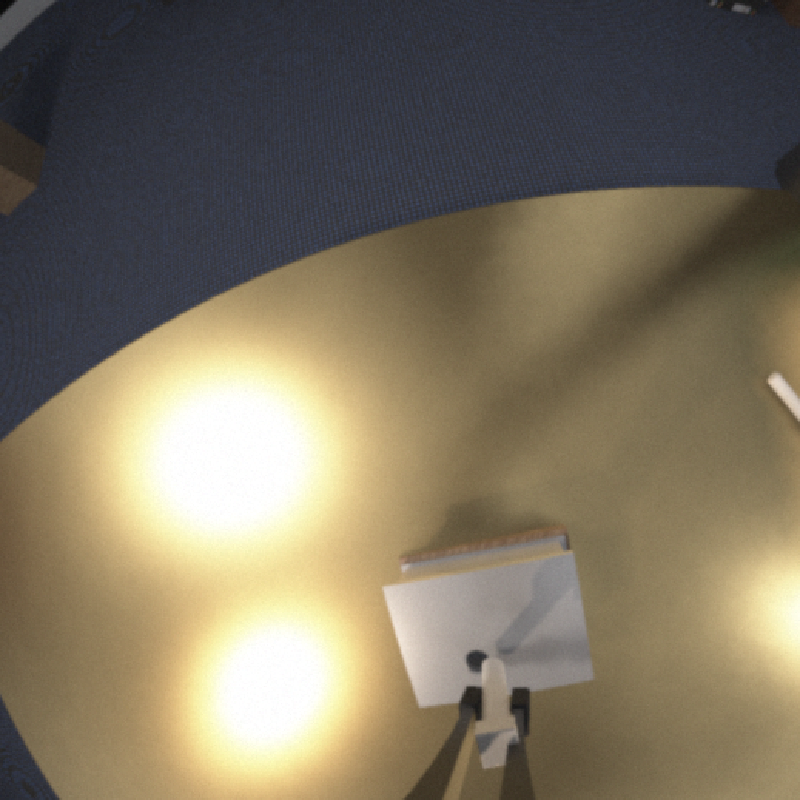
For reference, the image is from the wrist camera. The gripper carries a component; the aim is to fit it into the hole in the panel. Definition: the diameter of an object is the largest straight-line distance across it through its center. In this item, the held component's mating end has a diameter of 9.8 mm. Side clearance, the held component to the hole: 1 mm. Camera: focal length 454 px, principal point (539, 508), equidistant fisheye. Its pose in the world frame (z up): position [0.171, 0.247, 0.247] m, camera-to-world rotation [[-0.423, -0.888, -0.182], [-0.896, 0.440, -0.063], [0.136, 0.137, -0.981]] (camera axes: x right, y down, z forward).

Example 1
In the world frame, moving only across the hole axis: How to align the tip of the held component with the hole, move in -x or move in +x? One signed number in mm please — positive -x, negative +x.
-1.1
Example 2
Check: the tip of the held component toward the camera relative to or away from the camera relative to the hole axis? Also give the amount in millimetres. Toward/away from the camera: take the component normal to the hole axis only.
Toward, 3.5 mm
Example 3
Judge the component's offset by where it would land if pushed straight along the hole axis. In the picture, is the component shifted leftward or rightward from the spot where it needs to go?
It's shifted rightward.
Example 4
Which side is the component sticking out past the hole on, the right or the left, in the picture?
right
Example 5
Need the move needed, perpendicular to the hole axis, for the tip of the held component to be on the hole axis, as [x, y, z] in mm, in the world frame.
[1.1, 8.0, -0.6]
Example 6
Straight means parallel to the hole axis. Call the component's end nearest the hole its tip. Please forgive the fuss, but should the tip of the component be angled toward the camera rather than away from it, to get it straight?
Yes
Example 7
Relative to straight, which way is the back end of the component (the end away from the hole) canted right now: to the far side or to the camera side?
Camera side
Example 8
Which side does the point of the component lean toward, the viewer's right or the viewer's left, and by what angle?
The viewer's left, 2°
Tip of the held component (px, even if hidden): (492, 666)
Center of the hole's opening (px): (477, 662)
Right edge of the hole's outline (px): (489, 663)
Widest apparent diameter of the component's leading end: 16 px
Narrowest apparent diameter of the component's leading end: 15 px
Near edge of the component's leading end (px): (493, 658)
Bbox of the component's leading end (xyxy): [484, 658, 500, 673]
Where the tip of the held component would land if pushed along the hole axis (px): (493, 657)
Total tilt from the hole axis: 11°
